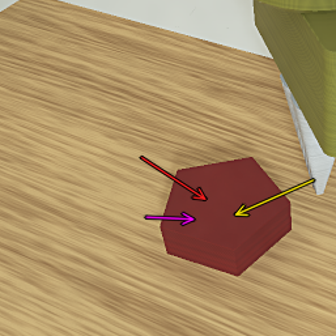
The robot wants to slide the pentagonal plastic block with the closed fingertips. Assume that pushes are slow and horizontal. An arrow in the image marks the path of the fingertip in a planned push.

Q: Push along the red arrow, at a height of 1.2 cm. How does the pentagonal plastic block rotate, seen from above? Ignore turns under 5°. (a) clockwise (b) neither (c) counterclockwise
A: b

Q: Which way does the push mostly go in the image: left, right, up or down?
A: right

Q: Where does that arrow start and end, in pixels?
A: From (141, 157) to (204, 198)
